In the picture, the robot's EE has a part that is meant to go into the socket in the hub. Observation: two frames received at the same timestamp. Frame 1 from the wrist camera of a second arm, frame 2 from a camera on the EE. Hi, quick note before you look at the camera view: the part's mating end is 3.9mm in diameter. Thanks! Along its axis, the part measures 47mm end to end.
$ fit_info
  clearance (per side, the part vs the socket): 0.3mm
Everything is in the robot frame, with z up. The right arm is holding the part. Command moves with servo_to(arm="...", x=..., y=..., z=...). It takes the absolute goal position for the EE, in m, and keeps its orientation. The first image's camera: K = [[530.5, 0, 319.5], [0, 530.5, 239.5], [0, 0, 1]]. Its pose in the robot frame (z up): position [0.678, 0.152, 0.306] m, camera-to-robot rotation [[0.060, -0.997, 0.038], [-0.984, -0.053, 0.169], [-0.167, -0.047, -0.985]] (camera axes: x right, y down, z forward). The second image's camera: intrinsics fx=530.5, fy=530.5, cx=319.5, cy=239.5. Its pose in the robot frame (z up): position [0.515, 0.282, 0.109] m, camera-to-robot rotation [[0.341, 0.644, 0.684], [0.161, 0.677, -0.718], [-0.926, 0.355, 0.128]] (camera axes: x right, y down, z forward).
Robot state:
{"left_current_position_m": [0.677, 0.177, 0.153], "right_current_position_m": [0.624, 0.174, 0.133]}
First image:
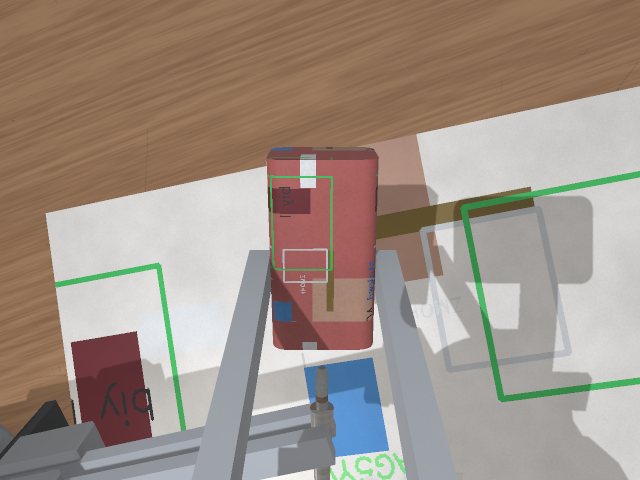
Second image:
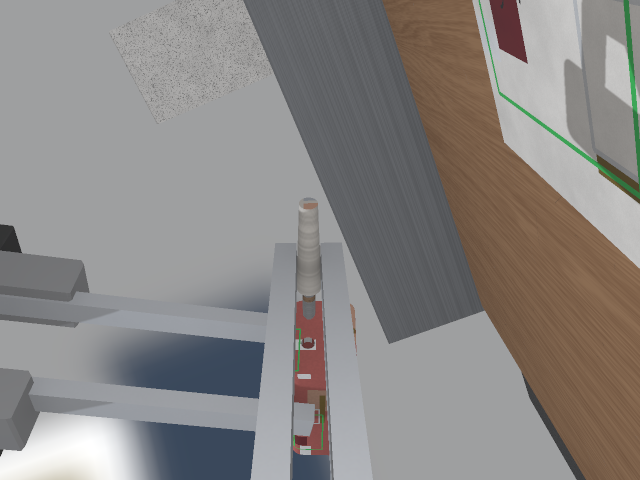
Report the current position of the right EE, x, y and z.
[0.624, 0.174, 0.133]
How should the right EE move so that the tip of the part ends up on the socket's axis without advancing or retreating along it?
servo_to(arm="right", x=0.624, y=0.177, z=0.134)
